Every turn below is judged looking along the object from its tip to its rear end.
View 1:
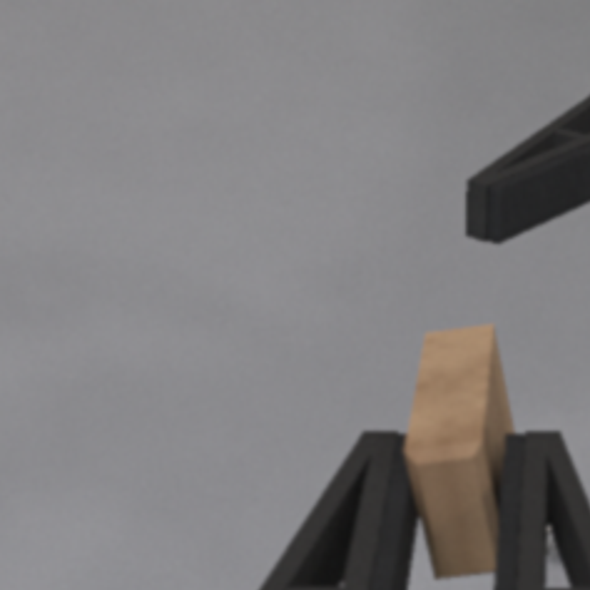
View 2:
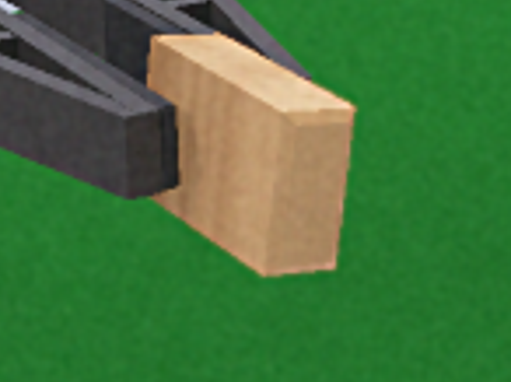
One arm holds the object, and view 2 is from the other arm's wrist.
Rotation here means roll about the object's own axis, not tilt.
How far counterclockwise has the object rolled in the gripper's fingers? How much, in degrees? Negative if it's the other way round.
-8.6
